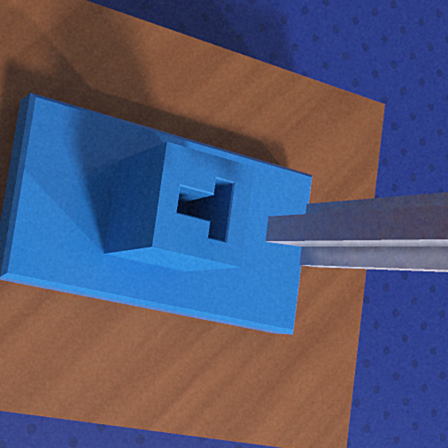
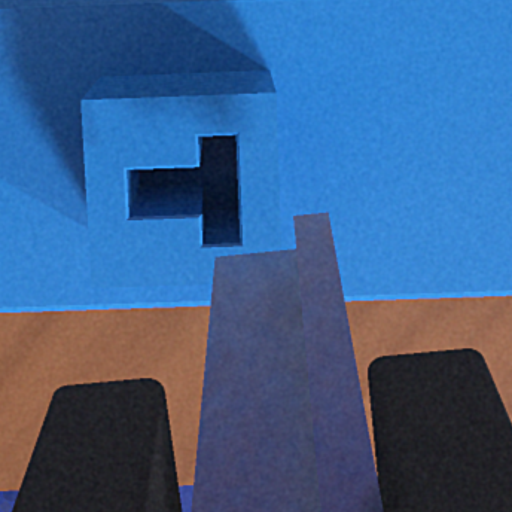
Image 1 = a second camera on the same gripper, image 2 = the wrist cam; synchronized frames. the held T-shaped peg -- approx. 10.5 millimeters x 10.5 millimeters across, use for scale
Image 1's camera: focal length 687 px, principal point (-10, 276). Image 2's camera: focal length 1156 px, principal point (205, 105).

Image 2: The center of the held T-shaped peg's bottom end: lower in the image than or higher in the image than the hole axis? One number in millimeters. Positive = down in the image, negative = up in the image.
4
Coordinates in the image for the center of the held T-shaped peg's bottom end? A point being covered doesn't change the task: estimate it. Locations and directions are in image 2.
(275, 273)
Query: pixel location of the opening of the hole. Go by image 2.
(182, 192)
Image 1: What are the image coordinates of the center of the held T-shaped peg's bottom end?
(292, 232)
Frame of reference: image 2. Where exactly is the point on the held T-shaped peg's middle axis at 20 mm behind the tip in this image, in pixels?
(280, 376)
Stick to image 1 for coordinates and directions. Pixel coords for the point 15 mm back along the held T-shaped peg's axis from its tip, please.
(364, 230)
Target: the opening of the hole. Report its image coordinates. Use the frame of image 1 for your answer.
(204, 205)
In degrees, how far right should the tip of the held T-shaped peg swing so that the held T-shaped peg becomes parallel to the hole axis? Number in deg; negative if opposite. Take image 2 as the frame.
-1
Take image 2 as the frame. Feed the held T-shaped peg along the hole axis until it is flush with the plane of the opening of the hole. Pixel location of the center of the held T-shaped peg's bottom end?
(270, 233)
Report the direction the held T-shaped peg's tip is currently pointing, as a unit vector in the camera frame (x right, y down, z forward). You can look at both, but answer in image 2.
[0.04, -0.24, 0.97]
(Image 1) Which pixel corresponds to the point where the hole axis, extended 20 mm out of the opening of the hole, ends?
(283, 188)
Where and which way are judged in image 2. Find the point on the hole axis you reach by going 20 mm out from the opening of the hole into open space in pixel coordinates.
(173, 246)
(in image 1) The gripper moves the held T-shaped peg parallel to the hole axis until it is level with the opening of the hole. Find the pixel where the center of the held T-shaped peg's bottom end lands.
(240, 239)
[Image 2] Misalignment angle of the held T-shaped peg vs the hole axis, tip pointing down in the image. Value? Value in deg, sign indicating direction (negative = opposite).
-5
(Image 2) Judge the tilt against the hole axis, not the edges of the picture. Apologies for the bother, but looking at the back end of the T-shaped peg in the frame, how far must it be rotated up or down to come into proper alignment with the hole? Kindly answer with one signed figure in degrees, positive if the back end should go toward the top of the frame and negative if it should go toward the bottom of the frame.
+5°
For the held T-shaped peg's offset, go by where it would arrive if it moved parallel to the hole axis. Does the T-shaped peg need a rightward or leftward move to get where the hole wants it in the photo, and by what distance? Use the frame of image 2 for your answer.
Leftward, 9 mm
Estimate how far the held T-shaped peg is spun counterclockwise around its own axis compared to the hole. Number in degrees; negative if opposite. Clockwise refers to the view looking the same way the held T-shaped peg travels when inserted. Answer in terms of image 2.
4
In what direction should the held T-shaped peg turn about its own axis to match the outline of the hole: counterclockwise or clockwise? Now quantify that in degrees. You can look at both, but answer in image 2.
4° clockwise
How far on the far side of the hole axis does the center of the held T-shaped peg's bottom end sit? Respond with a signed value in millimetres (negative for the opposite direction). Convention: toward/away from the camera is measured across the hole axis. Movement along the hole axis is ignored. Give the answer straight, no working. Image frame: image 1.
7
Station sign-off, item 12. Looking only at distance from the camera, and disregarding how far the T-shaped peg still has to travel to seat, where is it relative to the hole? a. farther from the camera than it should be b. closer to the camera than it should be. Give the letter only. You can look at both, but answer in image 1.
a
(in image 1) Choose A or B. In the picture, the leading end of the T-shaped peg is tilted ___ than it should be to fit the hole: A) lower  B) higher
B
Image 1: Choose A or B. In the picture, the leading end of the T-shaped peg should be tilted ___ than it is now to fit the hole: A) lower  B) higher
A
